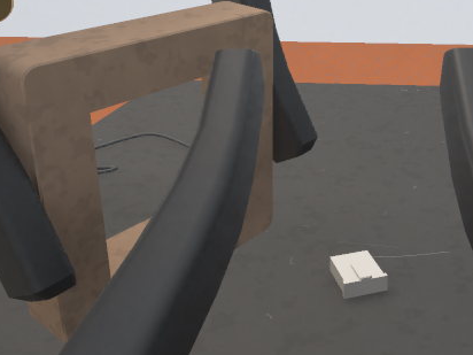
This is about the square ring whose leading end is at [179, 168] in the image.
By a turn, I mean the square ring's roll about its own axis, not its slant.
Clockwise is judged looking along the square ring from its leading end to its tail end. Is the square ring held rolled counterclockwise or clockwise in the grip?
Clockwise
